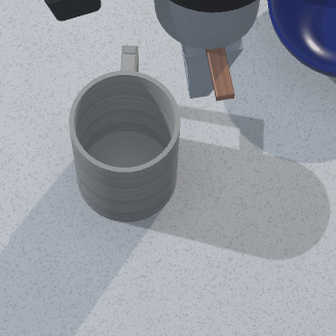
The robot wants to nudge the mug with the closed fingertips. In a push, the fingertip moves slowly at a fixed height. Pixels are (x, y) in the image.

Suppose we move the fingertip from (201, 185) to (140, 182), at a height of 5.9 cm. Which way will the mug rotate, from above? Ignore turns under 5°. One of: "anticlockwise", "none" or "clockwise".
clockwise
